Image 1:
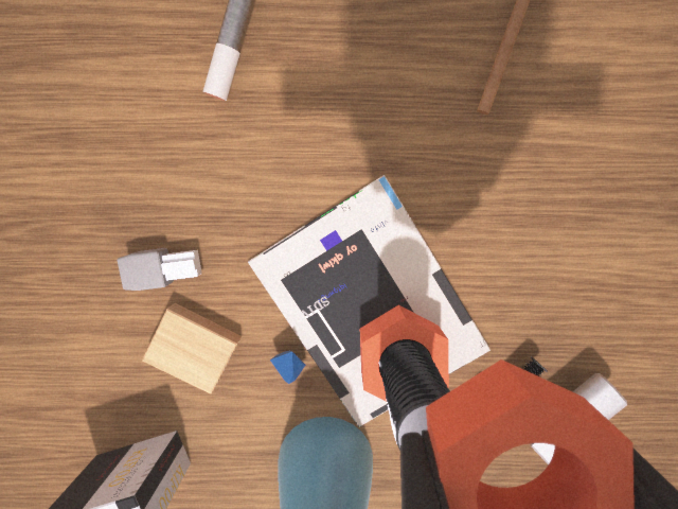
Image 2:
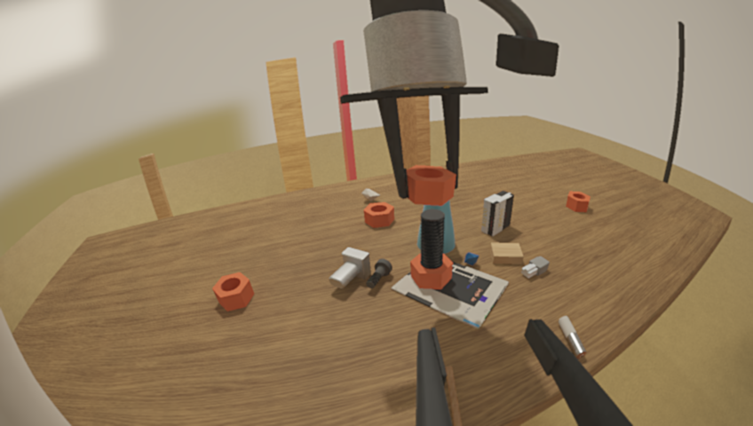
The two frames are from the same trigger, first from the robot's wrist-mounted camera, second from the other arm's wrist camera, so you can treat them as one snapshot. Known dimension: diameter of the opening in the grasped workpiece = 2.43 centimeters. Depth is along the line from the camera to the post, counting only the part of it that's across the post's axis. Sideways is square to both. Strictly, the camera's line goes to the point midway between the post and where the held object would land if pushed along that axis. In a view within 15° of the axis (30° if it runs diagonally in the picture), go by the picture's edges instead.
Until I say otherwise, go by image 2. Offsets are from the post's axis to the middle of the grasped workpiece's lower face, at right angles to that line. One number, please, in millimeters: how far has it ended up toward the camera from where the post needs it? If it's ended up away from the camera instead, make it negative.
+19 mm
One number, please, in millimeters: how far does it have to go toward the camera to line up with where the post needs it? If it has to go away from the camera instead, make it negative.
-19 mm
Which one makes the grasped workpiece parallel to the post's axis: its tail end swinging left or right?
left
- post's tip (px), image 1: (432, 436)
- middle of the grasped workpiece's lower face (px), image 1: (505, 443)
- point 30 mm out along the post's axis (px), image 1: (457, 503)
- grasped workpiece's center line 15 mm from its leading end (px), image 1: (527, 481)
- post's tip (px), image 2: (432, 214)
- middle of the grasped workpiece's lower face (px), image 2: (427, 195)
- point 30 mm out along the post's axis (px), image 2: (432, 184)
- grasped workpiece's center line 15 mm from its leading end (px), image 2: (428, 179)
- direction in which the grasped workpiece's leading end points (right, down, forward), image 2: [0.00, 0.89, 0.45]
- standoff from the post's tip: 27 mm
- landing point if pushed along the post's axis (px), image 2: (427, 223)
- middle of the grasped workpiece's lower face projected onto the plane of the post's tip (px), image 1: (472, 392)
